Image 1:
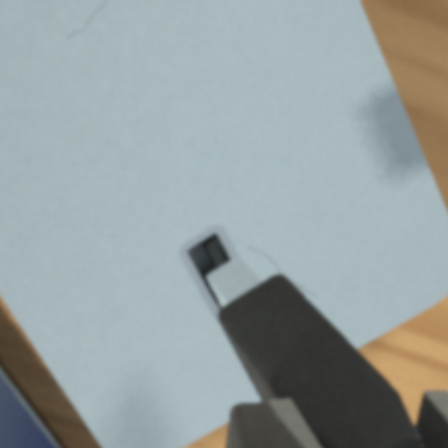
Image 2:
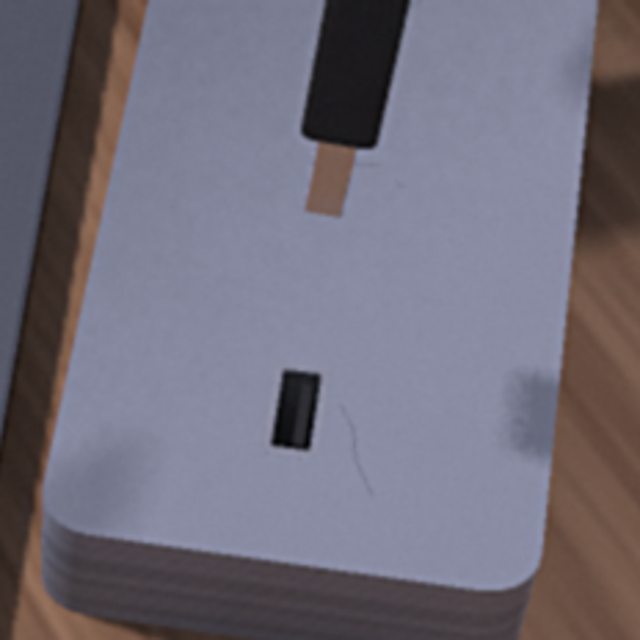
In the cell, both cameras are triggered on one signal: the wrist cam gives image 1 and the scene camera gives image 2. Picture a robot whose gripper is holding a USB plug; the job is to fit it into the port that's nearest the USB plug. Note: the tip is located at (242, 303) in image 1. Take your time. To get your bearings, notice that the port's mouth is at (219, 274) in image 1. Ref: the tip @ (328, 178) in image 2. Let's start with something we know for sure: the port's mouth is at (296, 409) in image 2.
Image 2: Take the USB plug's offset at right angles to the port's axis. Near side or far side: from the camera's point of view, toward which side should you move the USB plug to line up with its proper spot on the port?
Near side

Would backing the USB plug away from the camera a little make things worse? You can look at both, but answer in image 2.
Yes

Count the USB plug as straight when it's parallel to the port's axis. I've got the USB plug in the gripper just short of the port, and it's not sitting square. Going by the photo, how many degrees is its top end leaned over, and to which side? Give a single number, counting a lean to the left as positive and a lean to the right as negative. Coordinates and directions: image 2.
-3°

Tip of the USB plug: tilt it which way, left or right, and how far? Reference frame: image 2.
3° to the right
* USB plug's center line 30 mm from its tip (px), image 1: (327, 405)
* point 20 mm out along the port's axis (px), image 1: (254, 328)
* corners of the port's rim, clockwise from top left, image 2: (282, 368), (322, 374), (310, 451), (269, 446)
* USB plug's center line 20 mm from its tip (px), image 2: (356, 46)
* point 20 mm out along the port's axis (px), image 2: (312, 296)
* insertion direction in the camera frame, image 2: [0.03, 0.53, 0.85]
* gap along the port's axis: 29.8 mm
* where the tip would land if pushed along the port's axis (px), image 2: (304, 352)
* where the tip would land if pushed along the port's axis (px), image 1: (190, 224)

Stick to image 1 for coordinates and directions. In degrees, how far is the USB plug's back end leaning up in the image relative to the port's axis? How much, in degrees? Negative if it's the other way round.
2
